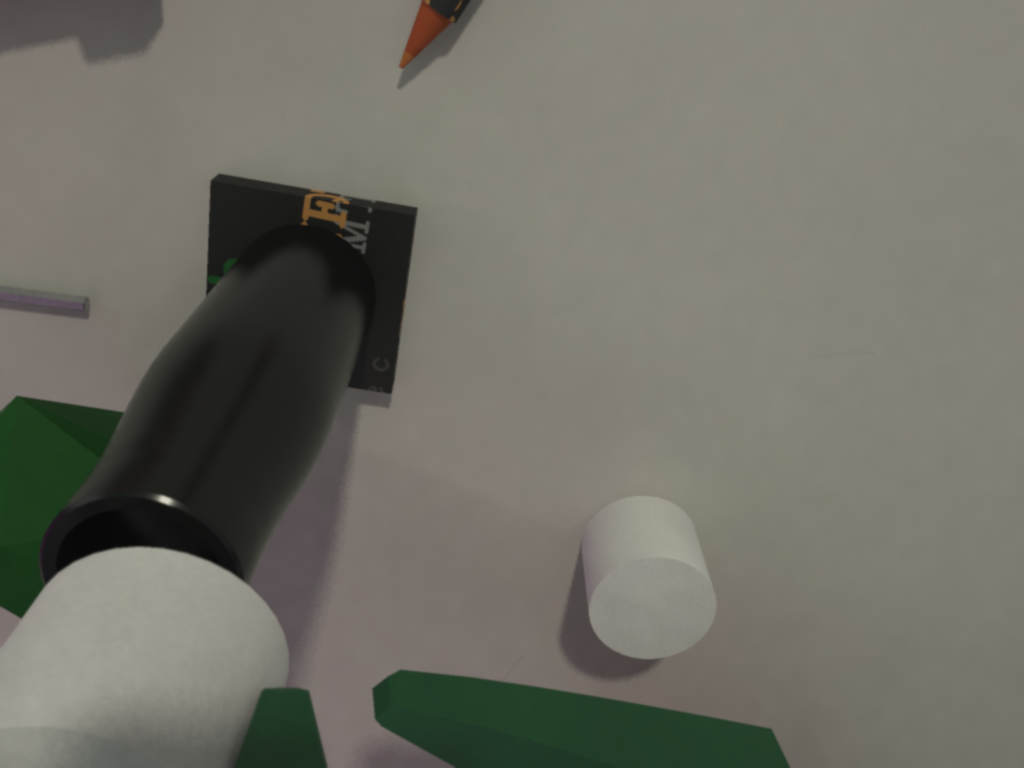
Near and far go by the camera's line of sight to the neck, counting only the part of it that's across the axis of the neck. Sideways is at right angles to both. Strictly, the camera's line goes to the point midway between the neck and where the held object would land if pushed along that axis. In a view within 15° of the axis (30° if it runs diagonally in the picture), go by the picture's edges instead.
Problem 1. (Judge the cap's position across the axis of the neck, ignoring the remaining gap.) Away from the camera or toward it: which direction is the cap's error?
Away from the camera.
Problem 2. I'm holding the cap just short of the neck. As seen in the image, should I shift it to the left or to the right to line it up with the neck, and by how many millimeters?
To the left, 6.2 mm
